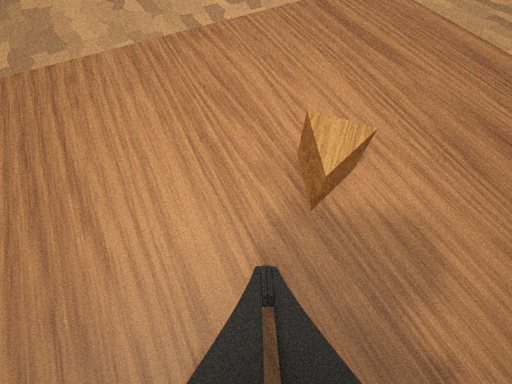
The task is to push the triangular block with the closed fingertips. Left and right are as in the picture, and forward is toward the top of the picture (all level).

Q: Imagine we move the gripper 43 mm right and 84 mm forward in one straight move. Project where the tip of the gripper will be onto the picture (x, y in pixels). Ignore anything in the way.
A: (332, 132)

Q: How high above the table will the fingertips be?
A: 4 mm

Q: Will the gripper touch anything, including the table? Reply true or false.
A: true

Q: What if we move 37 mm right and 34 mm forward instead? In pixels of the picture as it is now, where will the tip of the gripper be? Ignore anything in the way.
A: (335, 203)
